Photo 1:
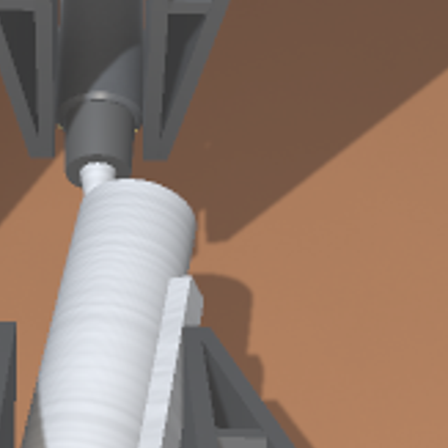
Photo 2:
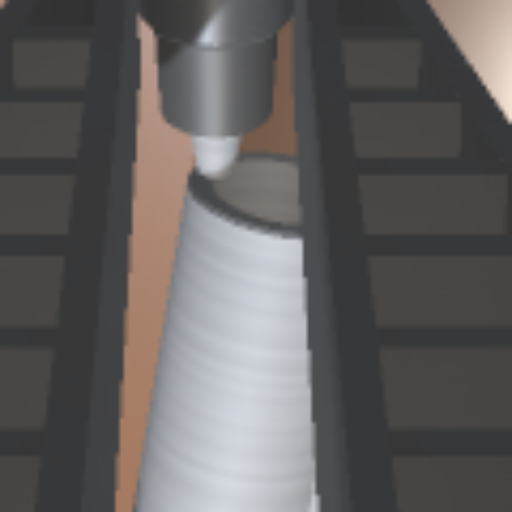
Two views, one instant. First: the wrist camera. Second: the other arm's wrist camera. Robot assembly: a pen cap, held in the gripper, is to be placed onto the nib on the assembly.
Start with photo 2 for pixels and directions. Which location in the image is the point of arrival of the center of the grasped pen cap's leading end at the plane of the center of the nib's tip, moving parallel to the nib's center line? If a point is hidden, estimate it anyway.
(283, 172)

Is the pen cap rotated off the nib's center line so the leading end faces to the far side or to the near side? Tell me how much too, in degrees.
Far side, 9°

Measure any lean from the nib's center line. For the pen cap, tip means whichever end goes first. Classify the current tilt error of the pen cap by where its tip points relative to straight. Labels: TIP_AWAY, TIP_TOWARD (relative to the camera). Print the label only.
TIP_AWAY

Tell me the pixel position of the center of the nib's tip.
(216, 168)

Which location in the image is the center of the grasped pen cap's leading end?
(283, 191)

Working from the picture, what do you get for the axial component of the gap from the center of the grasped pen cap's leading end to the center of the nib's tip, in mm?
1.6 mm

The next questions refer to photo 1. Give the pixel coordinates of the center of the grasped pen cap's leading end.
(137, 218)

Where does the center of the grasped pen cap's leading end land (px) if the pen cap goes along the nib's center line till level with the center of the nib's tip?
(138, 206)

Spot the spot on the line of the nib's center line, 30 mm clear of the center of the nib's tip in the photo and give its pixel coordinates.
(91, 444)

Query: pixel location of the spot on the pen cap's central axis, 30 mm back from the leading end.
(92, 430)

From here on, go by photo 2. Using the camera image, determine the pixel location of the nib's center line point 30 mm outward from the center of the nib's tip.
(216, 510)

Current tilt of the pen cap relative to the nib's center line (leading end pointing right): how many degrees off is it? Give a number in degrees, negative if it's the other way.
9

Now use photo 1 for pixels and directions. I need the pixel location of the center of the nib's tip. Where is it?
(97, 208)

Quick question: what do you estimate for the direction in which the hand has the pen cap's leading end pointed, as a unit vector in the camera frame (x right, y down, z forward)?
[0.18, -0.71, 0.69]

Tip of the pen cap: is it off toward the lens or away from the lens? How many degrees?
Away from the lens, 9°

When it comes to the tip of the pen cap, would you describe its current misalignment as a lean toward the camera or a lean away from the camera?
Away

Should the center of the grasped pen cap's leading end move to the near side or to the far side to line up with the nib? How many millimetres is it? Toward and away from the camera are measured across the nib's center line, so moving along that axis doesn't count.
Far side, 0.5 mm
